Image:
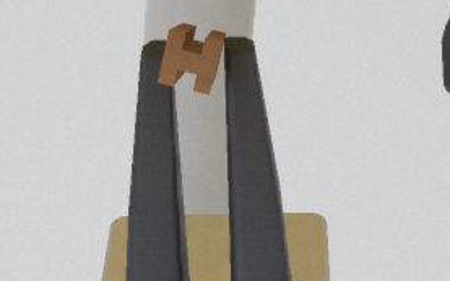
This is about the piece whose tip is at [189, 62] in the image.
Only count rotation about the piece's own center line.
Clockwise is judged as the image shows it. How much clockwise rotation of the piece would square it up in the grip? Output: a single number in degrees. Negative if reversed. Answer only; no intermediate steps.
-15.0
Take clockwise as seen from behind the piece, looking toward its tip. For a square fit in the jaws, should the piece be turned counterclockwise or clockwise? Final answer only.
Clockwise
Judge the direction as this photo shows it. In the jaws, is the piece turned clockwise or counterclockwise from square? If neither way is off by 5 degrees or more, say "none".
Clockwise
